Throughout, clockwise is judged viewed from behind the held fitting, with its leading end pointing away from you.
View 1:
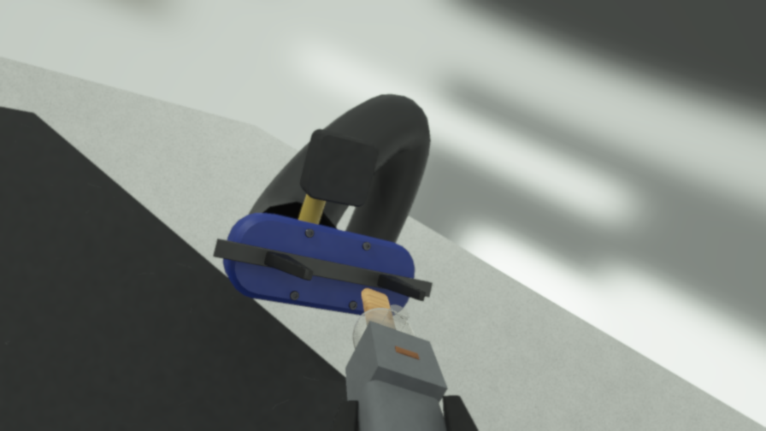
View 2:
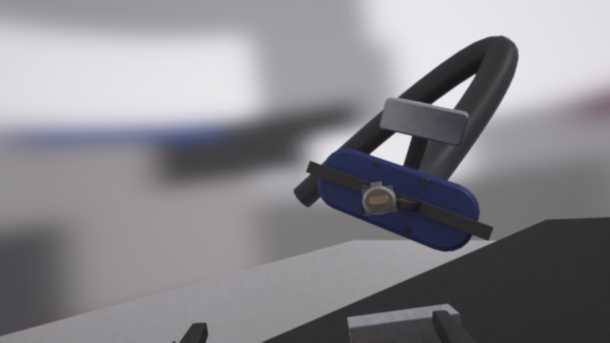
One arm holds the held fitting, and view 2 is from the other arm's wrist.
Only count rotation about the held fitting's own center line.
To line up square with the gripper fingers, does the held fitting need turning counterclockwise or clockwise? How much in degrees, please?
29° counterclockwise
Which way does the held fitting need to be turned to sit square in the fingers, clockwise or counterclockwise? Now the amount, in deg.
29° counterclockwise
